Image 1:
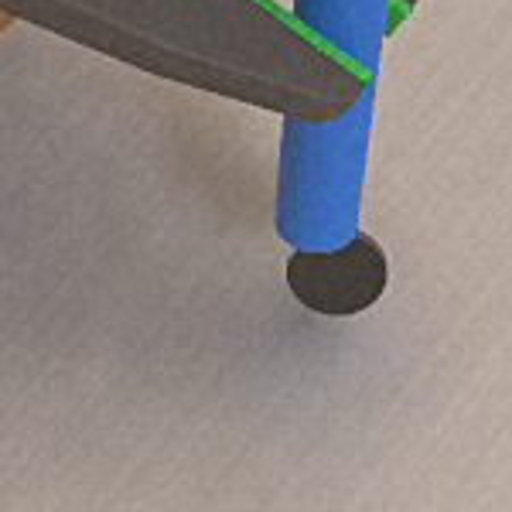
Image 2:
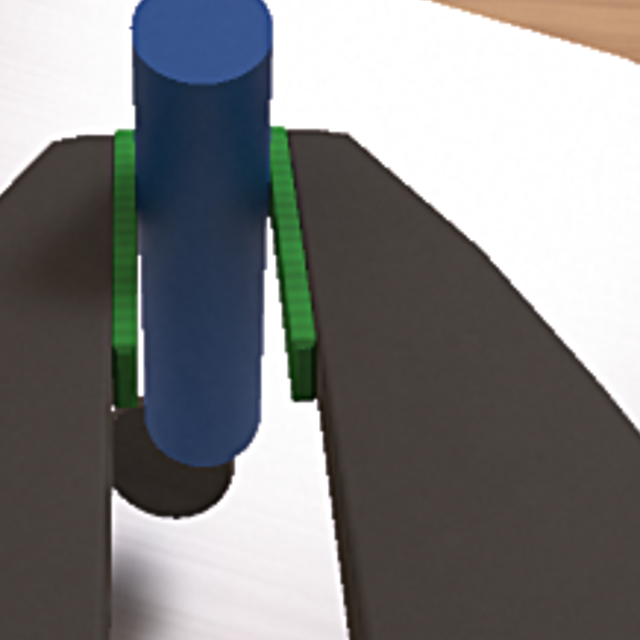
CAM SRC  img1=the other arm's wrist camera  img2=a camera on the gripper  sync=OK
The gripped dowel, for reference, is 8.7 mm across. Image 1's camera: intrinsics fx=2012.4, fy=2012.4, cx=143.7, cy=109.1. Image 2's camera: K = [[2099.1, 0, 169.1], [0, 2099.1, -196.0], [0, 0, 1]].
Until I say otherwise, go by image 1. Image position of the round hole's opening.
(336, 270)
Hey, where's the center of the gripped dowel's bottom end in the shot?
(315, 221)
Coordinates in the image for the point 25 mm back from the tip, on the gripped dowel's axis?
(335, 45)
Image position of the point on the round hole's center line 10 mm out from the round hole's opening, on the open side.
(338, 224)
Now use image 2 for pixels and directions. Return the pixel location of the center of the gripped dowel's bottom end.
(203, 413)
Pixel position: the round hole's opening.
(167, 454)
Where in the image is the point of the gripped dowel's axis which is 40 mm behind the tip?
(202, 71)
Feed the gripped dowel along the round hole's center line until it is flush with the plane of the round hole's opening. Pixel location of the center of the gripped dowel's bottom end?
(174, 482)
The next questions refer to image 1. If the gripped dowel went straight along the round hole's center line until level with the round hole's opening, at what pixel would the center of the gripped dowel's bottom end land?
(314, 265)
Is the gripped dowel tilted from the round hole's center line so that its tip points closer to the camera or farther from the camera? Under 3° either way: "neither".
closer
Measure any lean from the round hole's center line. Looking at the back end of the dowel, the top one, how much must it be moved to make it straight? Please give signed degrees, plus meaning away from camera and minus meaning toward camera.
-13°
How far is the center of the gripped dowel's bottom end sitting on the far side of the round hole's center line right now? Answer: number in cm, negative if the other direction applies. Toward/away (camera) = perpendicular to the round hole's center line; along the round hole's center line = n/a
+0.04
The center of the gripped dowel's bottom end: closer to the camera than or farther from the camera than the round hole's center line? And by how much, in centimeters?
farther, 0.04 cm
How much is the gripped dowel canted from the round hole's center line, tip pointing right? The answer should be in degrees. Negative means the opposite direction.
-3
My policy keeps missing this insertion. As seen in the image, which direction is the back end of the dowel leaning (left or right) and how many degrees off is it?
Right, 3 degrees
